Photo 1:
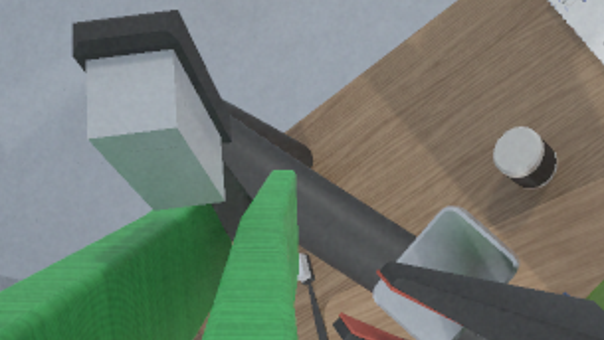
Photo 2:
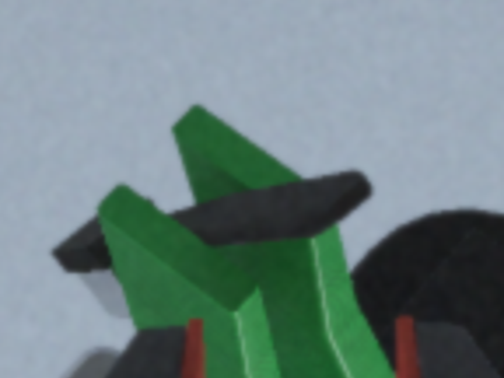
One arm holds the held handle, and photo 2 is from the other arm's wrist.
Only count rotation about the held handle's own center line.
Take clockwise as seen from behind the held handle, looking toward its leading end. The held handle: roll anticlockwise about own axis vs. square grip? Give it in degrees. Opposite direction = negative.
8
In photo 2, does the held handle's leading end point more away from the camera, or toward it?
Toward
